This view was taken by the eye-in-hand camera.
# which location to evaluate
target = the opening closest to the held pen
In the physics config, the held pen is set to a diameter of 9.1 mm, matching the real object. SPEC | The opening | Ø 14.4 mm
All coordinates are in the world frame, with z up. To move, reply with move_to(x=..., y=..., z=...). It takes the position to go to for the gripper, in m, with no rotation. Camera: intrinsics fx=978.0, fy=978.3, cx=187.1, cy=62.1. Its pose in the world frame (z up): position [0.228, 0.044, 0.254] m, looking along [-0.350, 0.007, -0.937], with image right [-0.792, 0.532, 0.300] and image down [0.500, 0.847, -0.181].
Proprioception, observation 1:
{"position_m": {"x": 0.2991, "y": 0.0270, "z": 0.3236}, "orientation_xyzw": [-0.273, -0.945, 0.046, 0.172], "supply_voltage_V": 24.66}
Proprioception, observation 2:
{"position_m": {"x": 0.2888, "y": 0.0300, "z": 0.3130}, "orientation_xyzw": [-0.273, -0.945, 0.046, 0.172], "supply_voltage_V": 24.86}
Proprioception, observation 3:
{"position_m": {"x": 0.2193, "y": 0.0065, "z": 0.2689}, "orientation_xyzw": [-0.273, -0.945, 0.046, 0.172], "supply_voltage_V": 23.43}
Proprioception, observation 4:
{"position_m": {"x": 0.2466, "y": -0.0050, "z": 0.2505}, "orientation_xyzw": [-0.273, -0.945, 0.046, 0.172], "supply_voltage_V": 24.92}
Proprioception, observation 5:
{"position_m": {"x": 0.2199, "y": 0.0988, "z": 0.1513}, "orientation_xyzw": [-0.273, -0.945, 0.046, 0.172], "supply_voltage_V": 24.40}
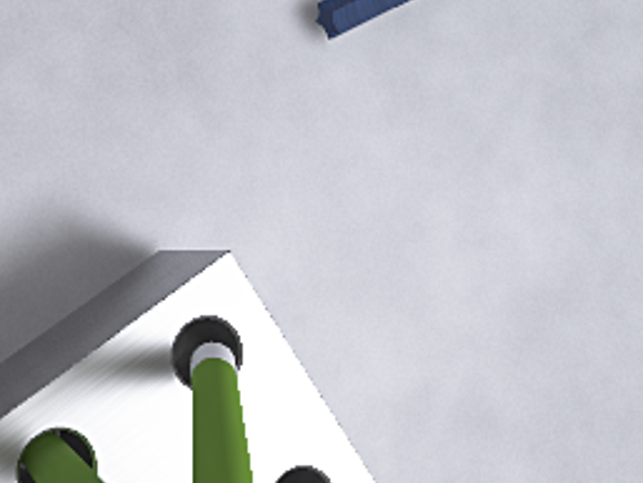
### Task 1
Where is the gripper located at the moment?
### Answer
{"x": 0.2199, "y": 0.0988, "z": 0.1513}
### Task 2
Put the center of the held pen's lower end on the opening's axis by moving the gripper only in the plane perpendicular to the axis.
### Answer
move_to(x=0.2192, y=0.0975, z=0.1513)
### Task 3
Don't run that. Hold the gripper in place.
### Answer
move_to(x=0.2199, y=0.0988, z=0.1513)
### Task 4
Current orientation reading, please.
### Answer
[-0.273, -0.945, 0.046, 0.172]
